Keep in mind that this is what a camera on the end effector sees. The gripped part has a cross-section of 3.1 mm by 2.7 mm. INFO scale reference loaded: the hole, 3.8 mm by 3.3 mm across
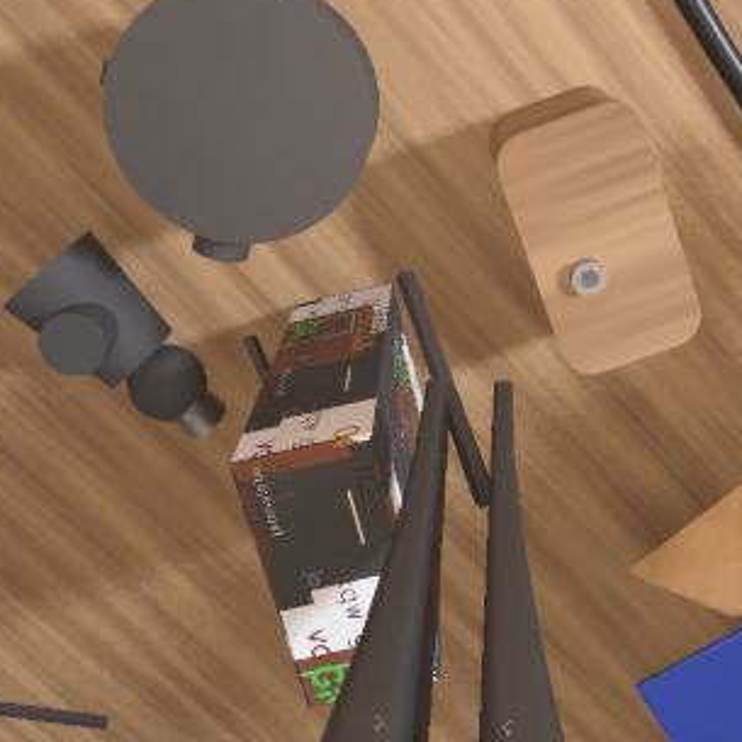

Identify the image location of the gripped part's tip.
(405, 276)
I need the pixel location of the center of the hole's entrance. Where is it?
(589, 279)
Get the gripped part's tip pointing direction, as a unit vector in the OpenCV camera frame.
[-0.30, -0.67, 0.68]
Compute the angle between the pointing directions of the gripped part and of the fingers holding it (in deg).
20
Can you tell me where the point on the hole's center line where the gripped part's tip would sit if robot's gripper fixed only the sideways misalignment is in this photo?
(608, 315)
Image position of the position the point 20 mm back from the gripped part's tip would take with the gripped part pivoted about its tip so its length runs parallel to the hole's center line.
(401, 318)
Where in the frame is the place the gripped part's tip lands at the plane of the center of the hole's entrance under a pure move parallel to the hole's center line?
(408, 242)
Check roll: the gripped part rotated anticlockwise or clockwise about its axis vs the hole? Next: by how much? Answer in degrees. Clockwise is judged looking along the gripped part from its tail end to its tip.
Hard to tell from this view: somewhere between 42 degrees clockwise and 6 degrees clockwise. I'd look again from closer, or from another side.
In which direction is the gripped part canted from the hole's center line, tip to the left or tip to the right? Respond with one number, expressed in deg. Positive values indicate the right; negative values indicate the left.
-9
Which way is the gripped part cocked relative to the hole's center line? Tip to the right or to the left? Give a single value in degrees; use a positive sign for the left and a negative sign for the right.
9
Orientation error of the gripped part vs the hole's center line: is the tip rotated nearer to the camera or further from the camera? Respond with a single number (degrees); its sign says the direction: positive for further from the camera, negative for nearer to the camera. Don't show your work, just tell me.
-31
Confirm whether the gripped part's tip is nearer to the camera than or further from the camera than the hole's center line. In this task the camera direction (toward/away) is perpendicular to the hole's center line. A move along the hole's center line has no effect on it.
nearer
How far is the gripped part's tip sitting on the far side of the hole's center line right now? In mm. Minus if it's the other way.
-15
